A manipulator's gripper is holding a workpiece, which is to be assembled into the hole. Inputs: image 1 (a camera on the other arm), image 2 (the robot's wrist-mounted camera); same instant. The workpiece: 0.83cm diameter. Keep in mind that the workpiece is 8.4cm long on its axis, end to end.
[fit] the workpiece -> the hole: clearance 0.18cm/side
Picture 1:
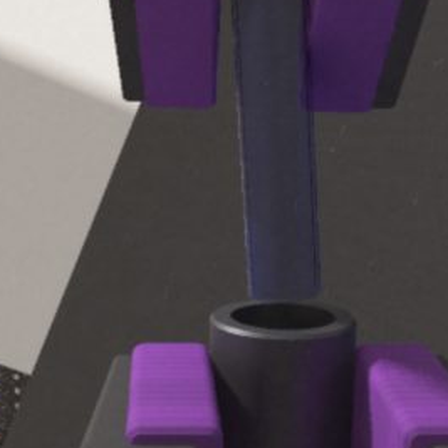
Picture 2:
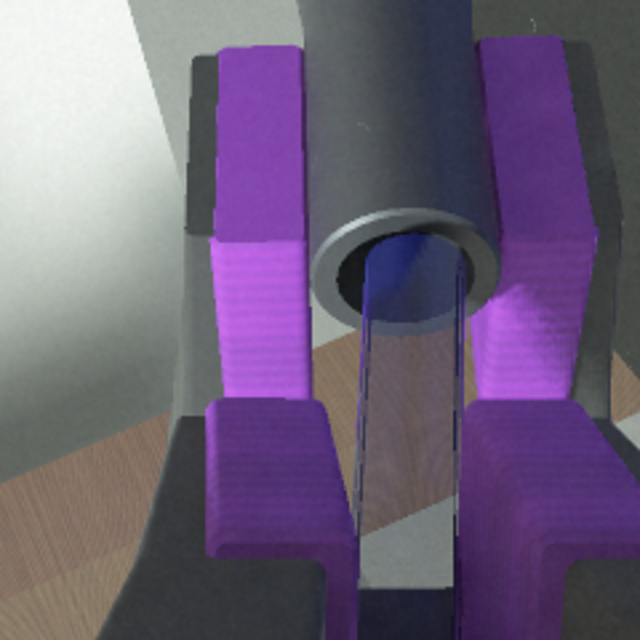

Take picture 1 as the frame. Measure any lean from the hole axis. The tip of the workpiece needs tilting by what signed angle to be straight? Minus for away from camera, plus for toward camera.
+3°
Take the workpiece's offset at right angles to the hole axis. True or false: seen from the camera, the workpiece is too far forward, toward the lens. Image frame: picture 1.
False
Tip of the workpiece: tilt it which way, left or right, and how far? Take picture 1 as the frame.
4° to the left
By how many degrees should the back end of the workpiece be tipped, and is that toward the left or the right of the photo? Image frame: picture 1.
4°, toward the right.
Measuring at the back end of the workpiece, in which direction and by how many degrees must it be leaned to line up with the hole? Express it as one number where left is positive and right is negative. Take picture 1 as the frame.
-4°
